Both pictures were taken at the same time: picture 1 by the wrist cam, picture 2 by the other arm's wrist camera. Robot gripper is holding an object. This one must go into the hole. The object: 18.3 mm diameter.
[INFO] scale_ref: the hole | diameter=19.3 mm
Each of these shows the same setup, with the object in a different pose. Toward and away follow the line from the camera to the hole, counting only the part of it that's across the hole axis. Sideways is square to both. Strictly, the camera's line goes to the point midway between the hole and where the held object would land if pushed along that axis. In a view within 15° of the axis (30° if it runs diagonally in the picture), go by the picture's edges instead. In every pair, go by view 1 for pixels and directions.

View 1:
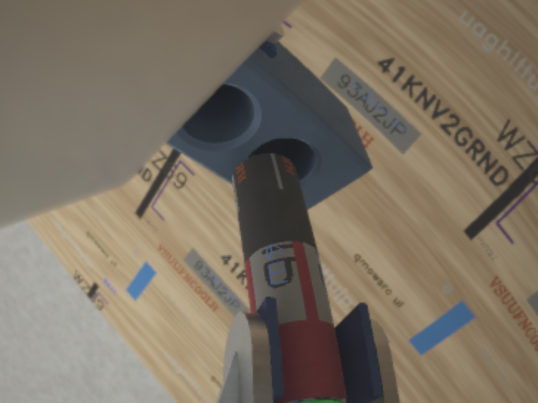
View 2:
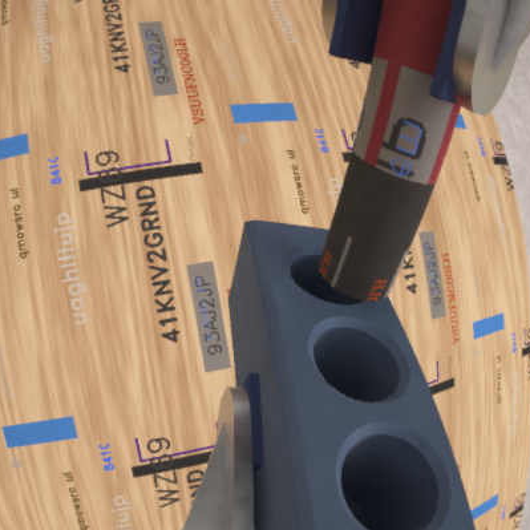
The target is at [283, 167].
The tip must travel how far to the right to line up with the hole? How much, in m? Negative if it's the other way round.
0.0059

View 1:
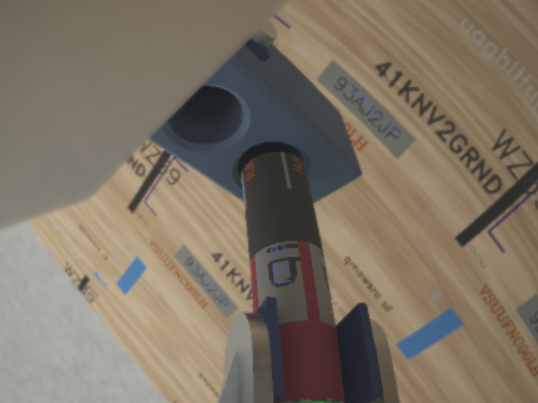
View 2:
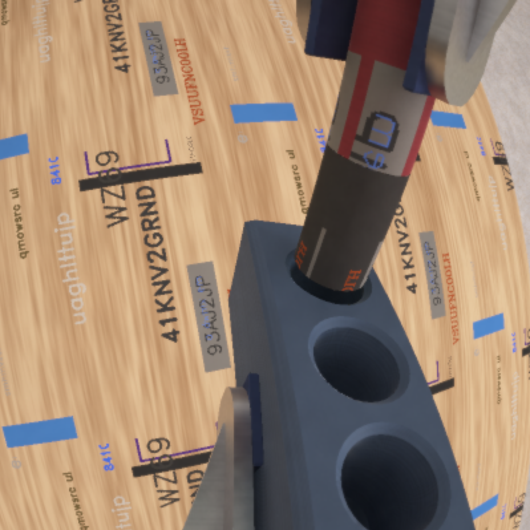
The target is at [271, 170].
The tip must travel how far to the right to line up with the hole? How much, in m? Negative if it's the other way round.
-0.0004
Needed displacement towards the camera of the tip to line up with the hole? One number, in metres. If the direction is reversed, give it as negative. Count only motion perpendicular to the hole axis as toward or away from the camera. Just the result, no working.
-0.0002
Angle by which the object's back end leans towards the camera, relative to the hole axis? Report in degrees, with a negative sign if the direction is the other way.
0

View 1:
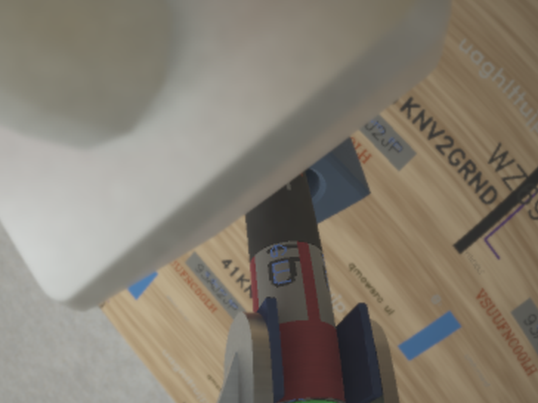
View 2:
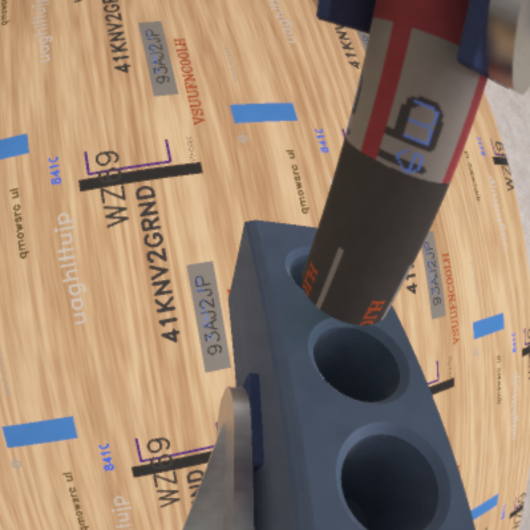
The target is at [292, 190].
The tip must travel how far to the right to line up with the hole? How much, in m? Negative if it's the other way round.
0.0047
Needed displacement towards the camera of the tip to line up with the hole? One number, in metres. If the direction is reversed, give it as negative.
-0.0175
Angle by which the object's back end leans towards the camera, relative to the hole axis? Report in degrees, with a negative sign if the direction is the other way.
0

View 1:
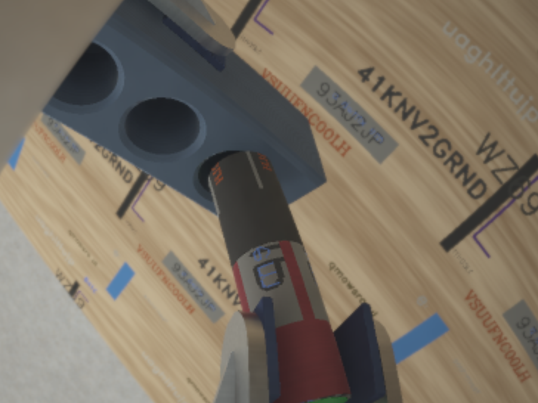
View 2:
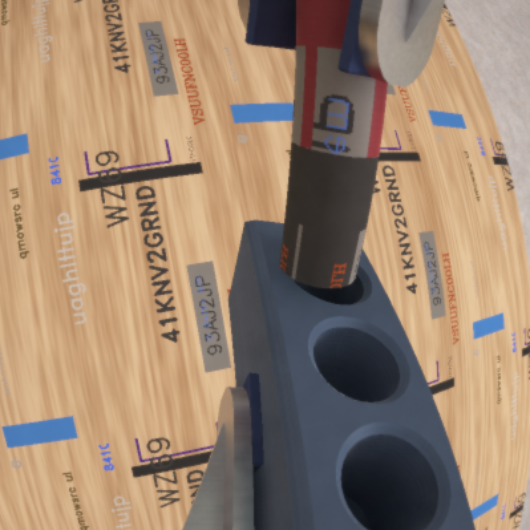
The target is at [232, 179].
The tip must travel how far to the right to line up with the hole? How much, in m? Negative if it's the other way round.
-0.0024
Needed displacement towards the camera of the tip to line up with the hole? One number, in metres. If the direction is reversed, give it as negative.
-0.0036
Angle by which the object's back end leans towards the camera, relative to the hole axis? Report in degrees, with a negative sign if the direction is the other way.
-3

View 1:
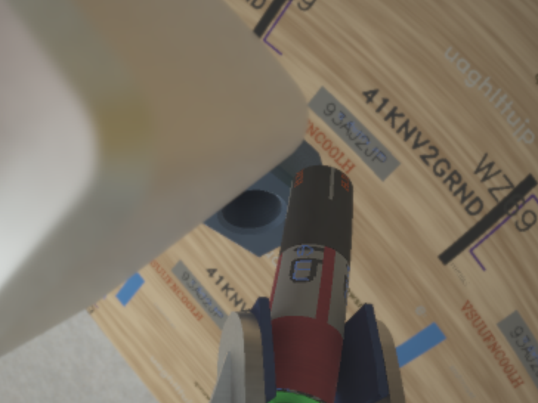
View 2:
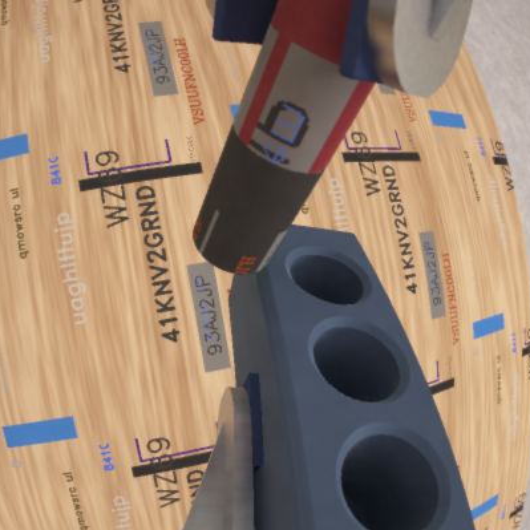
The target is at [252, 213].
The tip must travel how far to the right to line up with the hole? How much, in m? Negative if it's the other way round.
-0.0223
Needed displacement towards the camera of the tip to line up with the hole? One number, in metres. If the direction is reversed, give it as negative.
-0.0109
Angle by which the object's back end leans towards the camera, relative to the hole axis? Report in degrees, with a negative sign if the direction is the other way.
8
